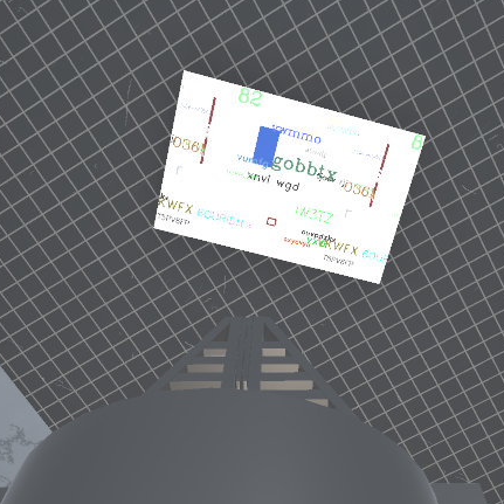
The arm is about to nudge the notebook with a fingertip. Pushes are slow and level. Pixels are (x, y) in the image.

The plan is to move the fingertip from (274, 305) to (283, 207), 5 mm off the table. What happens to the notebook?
It slides along with almost no turn.
